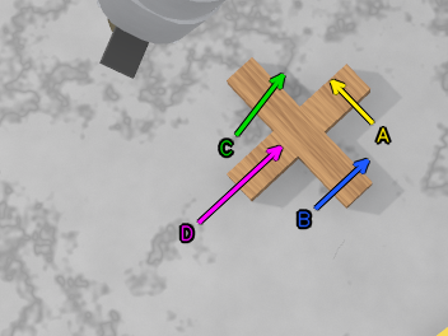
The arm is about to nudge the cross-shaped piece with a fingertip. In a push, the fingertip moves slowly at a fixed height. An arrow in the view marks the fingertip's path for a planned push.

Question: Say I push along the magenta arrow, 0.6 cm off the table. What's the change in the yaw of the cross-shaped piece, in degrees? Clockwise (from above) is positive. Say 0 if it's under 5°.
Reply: 0
